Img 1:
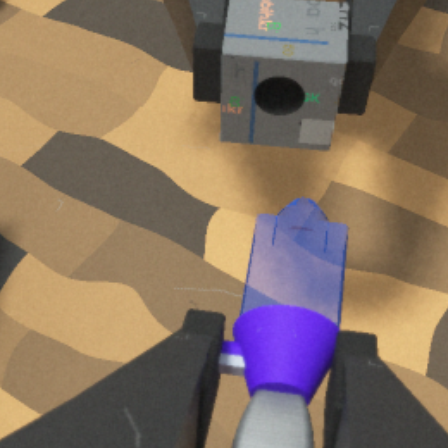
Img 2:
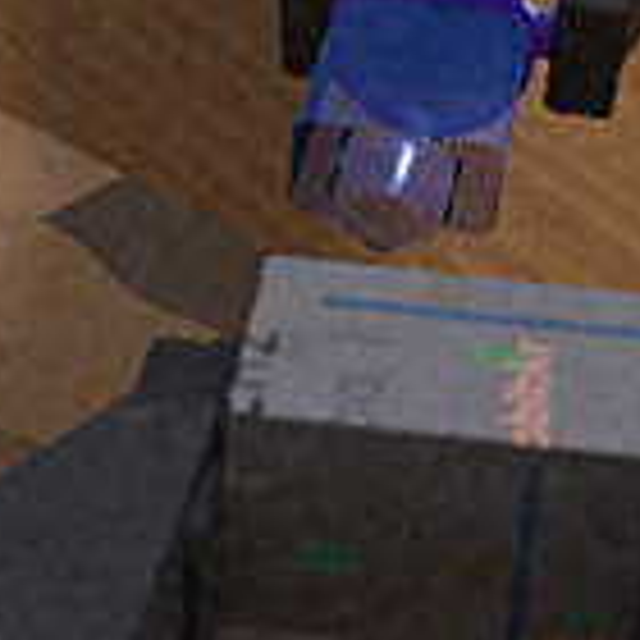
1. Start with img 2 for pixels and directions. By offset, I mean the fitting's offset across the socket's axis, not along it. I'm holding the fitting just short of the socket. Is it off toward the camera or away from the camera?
It's off away from the camera.
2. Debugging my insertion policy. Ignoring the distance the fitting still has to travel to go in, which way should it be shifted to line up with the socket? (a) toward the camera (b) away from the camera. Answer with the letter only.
a
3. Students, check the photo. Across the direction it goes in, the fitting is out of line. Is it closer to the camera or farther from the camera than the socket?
Farther
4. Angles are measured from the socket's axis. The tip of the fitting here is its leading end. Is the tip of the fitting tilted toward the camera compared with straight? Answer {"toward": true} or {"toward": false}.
{"toward": false}
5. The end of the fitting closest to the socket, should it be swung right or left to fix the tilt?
It should be swung right.
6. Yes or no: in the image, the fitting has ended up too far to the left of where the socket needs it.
Yes
